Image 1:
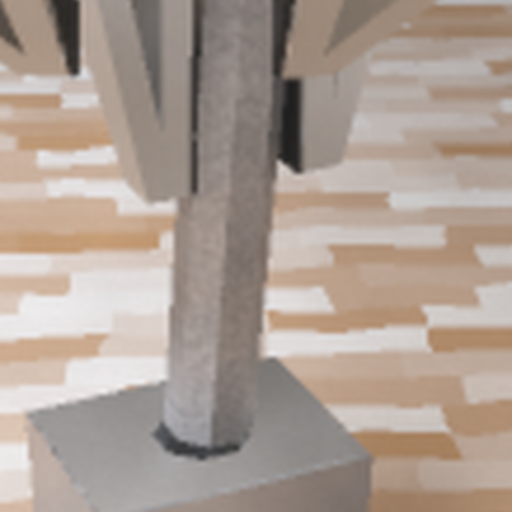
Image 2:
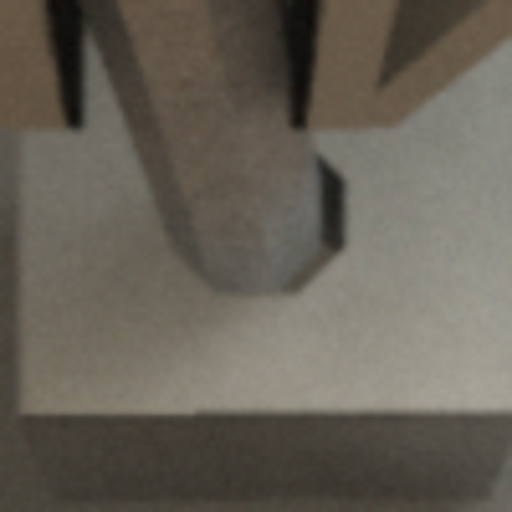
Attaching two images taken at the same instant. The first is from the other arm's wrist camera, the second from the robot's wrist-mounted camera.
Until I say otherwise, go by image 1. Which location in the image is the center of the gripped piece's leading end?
(208, 426)
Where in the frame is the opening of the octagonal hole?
(201, 433)
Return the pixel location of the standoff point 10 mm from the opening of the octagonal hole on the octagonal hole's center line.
(201, 354)
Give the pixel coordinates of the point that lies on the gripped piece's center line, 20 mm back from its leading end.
(220, 261)
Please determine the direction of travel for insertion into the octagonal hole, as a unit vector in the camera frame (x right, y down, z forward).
[0.01, 0.80, 0.60]
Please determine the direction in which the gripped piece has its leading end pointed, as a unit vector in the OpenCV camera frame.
[-0.06, 0.81, 0.59]
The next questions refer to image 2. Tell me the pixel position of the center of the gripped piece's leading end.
(247, 219)
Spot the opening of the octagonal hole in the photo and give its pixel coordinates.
(263, 214)
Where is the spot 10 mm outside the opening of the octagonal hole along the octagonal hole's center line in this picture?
(263, 166)
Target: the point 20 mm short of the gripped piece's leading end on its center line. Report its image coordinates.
(219, 116)
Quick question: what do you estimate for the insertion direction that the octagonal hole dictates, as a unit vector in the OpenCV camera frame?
[0.02, 0.00, 1.00]
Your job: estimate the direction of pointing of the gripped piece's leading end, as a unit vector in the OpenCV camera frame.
[0.09, 0.01, 1.00]
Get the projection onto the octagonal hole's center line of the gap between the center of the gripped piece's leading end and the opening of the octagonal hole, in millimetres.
0.5
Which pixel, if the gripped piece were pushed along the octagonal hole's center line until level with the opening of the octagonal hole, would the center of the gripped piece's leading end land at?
(247, 221)
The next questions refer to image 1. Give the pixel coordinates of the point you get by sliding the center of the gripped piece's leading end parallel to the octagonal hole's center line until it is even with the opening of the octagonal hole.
(208, 429)
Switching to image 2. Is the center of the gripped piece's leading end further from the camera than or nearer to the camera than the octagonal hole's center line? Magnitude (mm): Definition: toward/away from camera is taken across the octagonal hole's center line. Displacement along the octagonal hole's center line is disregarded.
0.4 mm nearer
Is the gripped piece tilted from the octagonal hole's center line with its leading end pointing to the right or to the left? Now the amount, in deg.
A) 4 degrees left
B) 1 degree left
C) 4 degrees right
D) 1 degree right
C
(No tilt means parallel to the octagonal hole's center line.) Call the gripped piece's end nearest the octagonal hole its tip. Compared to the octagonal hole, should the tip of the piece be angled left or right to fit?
Left.
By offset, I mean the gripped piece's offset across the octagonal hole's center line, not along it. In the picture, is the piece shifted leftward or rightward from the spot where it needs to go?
It's shifted leftward.
